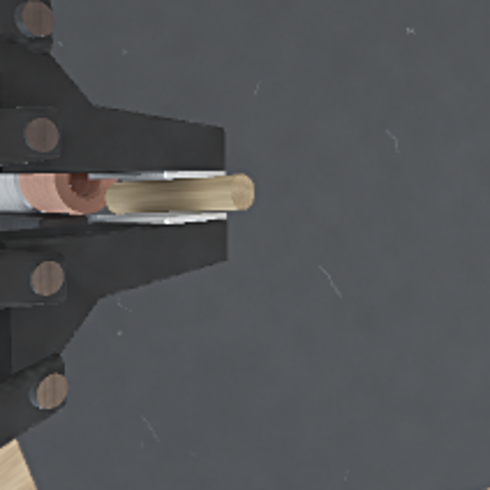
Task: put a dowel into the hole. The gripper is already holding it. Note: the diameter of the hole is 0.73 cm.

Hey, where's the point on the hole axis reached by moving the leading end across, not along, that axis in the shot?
x=120, y=177
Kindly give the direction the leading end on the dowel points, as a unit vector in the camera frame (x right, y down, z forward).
[-0.89, 0.04, 0.44]
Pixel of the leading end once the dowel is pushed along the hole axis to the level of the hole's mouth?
x=86, y=197
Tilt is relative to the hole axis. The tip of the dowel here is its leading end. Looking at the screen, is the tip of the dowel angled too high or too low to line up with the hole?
Too low
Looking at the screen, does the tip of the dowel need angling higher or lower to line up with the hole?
Higher
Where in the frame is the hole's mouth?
x=87, y=178
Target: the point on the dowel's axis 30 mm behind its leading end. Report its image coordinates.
x=237, y=192
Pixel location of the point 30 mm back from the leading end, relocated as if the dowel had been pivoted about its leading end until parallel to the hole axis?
x=237, y=198
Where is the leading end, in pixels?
x=118, y=198
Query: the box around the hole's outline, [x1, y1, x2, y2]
[71, 160, 102, 196]
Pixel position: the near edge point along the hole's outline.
x=71, y=177
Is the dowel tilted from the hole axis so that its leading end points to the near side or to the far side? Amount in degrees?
Near side, 0.1°
